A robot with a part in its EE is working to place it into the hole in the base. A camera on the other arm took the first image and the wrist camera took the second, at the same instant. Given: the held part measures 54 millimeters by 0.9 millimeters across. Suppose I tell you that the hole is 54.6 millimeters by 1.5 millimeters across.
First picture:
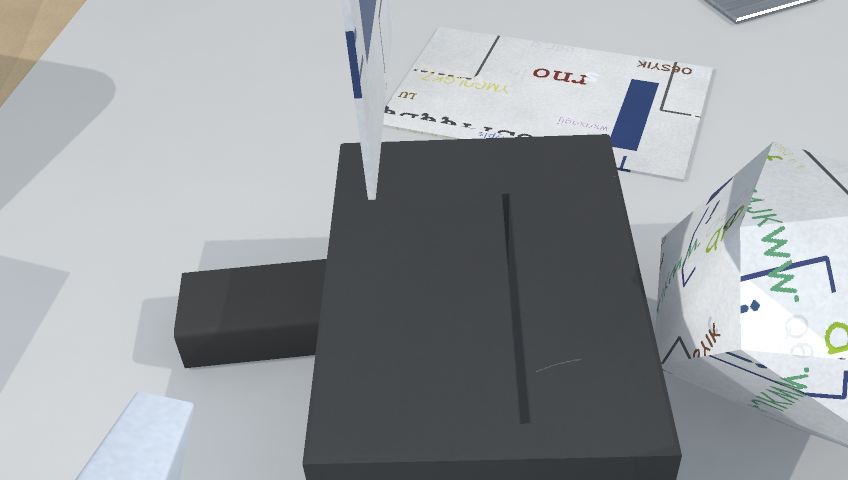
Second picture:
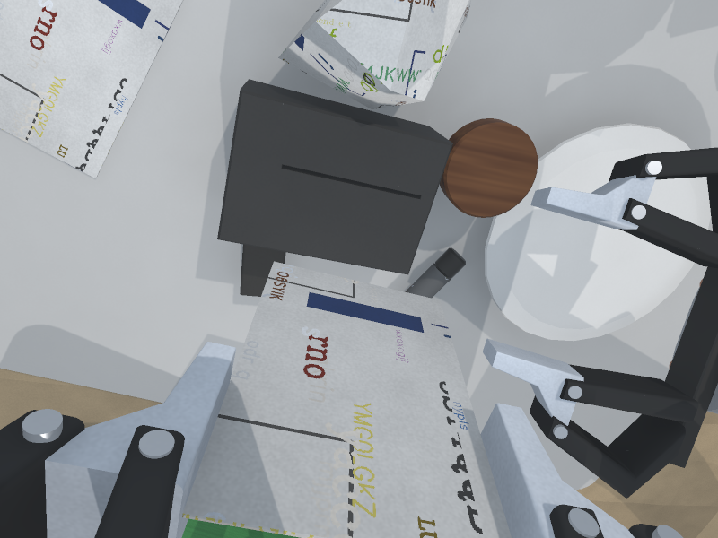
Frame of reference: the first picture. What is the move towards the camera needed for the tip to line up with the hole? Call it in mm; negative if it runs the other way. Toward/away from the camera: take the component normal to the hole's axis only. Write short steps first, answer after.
The first picture: tip at x=383, y=94, hole at x=514, y=293
The second picture: tip at x=358, y=282, hole at x=353, y=182
Let g be the gap along the axis, d the offset away from the first picture's camera, and s the offset to the right in the first picture
s ≈ -19.5 mm
In the first picture it looks 27.8 mm out along the axis: 0.69 g + 0.72 d + 0.06 s = 27.8
In the second picture it looks 29.3 mm out along the axis: 0.31 g - 0.55 d - 0.78 s = 29.3
Solving: g = 43.3 mm, d = -1.2 mm
So: -1.2
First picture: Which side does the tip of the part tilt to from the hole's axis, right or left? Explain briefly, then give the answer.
Tip at x=383, y=94
10 mm back along its center line: x=375, y=29
If it were straight, that would be at x=377, y=33
The difference has a component of 2.1 px left
At about 7.35 px/mm, that's 2.1 / 7.35 = 0.3 mm
Its rear end leans asin(0.3 / 10) = 2° that way, so its tip points right
So: Right
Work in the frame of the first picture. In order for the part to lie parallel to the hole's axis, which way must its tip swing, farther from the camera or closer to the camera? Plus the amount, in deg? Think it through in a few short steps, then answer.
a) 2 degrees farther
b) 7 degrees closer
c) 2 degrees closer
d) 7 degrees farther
Tip at x=383, y=94
10 mm back along its center line: x=375, y=29
If it were straight, that would be at x=377, y=33
The difference has a component of 4.5 px farther from the camera
At about 3.85 px/mm, that's 4.5 / 3.85 = 1.2 mm
Its rear end leans asin(1.2 / 10) = 7° that way, so its tip points closer to the camera
So: d
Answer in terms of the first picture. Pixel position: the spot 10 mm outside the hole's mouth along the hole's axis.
x=515, y=252
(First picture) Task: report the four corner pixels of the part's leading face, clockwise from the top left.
x=388, y=21, x=393, y=21, x=376, y=194, x=369, y=194
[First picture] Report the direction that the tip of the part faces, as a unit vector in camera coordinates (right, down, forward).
[0.07, 0.80, 0.59]
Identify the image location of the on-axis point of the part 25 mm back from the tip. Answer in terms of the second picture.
x=358, y=326
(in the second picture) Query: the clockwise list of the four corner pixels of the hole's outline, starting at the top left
x=284, y=165, x=419, y=195, x=417, y=199, x=283, y=169
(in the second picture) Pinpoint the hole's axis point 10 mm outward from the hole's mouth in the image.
x=356, y=190
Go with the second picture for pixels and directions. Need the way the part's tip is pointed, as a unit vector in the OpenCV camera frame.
[0.00, -0.44, 0.90]
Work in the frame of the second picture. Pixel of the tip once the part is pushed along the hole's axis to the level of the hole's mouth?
x=344, y=230
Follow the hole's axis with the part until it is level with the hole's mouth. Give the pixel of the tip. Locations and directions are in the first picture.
x=403, y=303
